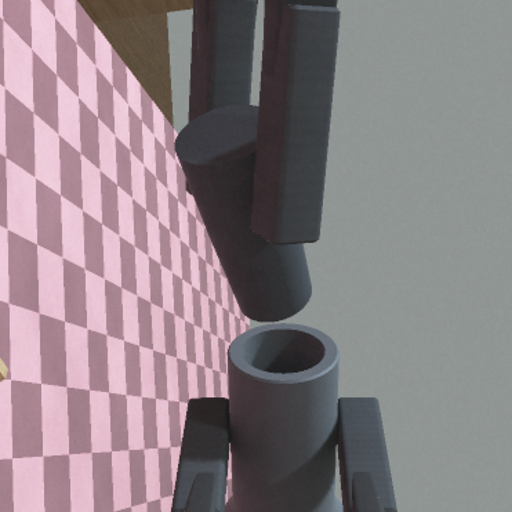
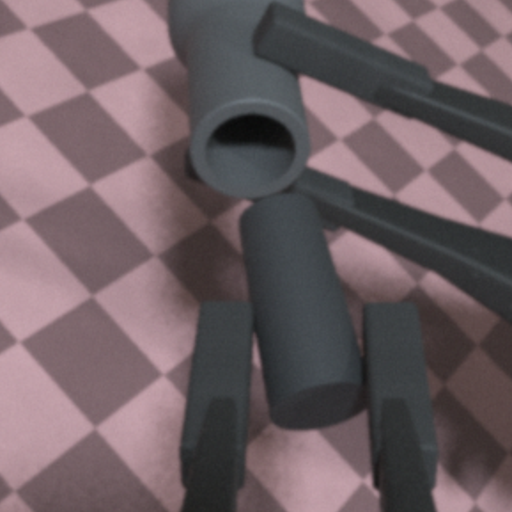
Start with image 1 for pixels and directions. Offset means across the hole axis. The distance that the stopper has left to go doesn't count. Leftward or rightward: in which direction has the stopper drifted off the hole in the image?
Leftward
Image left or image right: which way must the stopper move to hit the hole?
Image right
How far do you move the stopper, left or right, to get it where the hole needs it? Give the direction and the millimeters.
1.4 mm right
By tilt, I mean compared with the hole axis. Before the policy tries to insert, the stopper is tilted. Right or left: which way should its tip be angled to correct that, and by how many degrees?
Left, 13 degrees
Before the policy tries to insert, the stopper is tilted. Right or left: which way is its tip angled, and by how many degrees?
Right, 13 degrees
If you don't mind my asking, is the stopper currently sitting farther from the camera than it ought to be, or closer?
closer
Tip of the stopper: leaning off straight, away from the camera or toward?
Away
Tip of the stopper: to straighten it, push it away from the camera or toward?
Toward
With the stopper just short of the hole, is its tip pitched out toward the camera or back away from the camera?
Back away from the camera
